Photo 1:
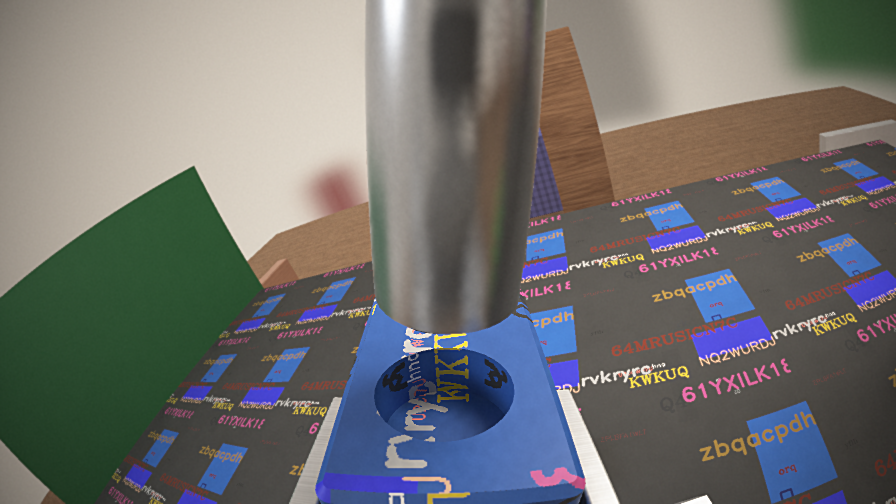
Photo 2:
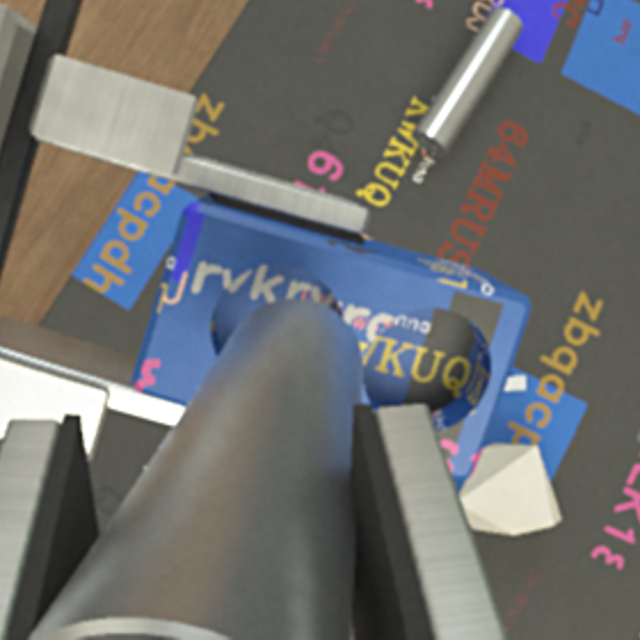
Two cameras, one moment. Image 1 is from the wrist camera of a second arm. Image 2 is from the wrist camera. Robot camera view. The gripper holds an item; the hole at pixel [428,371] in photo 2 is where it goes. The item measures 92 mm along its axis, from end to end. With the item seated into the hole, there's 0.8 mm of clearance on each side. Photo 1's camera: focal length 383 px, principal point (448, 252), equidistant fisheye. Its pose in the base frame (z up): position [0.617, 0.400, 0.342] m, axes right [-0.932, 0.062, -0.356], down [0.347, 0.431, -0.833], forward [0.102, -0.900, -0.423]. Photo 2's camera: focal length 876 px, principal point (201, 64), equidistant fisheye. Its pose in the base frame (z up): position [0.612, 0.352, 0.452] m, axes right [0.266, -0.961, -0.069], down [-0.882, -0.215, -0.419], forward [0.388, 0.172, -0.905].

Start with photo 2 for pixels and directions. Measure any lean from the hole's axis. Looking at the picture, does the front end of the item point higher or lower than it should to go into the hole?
higher
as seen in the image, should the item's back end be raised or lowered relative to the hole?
it should be raised.
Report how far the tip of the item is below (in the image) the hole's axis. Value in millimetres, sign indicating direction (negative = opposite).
-6
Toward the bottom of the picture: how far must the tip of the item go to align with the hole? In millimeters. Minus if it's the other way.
6
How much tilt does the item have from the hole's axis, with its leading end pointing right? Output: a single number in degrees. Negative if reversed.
6
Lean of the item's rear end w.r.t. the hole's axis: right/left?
Left
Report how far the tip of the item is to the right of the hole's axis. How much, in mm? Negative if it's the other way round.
-24
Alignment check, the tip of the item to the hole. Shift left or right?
Right
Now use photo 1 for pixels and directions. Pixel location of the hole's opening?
(444, 305)
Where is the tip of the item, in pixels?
(447, 288)
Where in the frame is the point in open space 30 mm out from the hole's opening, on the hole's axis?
(437, 175)
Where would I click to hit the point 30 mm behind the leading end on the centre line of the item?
(453, 80)
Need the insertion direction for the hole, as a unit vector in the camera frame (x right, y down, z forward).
[0.04, 0.93, 0.37]
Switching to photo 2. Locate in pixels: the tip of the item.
(293, 365)
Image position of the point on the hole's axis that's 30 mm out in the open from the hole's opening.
(461, 420)
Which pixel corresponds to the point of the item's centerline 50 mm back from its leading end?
(251, 497)
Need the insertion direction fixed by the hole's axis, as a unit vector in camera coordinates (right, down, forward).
[0.09, 0.10, 0.99]
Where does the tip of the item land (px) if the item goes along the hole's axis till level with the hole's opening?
(292, 342)
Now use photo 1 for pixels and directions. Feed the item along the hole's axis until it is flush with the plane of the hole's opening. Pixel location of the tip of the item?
(451, 376)
